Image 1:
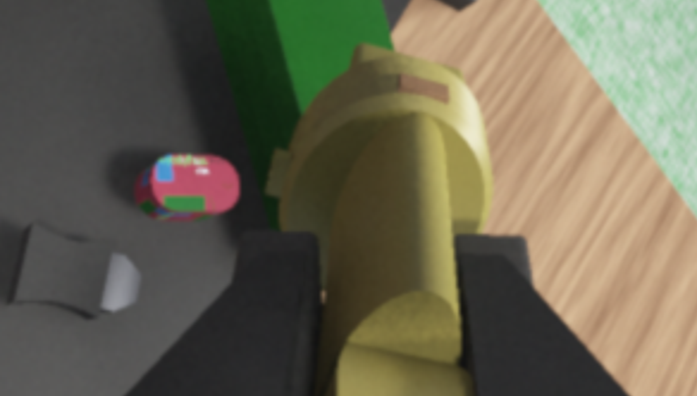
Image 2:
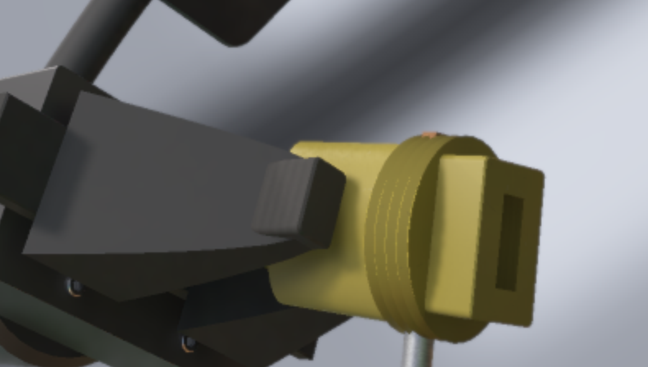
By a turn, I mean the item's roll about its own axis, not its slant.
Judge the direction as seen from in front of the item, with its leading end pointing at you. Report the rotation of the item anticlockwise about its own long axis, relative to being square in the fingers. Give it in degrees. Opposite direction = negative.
+15
